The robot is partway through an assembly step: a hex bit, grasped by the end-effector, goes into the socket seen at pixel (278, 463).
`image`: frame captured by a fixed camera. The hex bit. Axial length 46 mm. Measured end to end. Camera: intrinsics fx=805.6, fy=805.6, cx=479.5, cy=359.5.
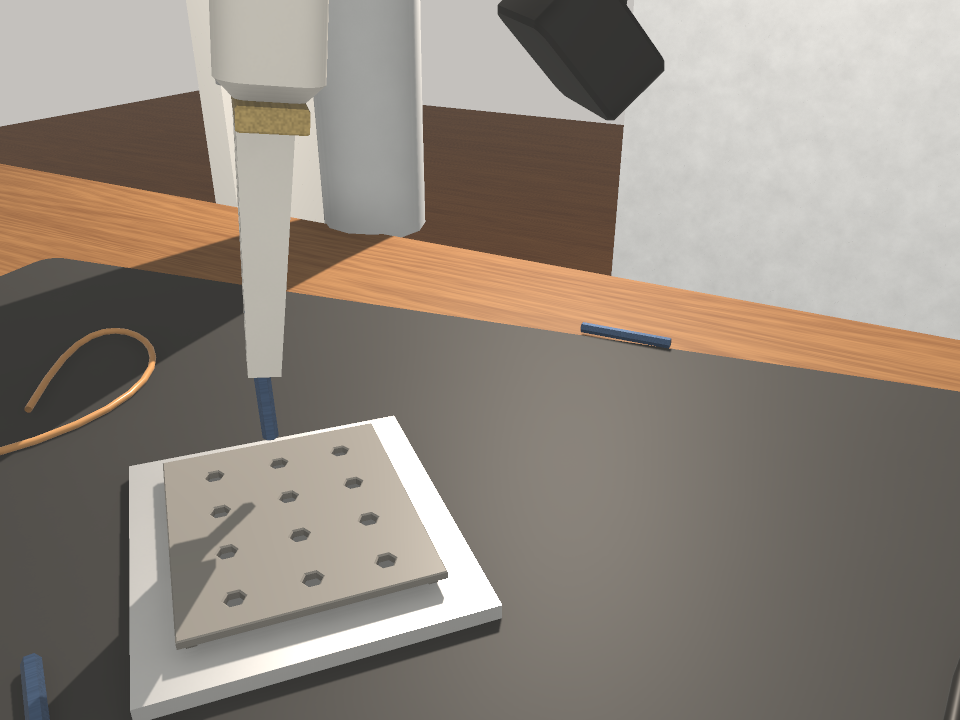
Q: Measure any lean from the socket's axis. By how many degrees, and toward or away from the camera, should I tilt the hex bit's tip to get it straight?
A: 6 degrees, away from the camera.

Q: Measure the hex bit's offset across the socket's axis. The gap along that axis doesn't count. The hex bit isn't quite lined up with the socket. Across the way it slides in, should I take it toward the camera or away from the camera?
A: away

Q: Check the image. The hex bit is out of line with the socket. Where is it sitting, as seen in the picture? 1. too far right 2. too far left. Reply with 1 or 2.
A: 2

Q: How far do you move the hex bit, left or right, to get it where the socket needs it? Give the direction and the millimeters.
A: 1 mm right
